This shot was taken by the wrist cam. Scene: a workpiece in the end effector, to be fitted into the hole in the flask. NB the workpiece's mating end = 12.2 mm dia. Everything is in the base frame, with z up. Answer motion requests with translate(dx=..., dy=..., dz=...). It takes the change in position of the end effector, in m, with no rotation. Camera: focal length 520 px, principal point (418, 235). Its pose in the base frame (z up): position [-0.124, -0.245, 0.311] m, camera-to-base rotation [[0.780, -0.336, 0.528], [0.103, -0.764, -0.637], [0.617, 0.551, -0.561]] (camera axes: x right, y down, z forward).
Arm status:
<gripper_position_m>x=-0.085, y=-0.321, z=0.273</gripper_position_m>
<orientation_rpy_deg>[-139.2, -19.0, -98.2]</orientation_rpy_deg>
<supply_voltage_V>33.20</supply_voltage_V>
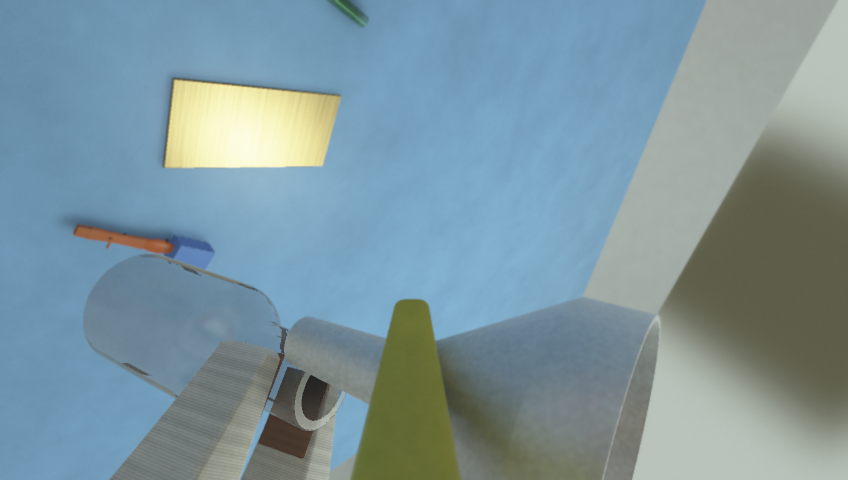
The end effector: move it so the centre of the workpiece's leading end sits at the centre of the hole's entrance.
translate(dx=0.003, dy=-0.015, dz=0.003)
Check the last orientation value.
[-139.2, -19.0, -98.2]
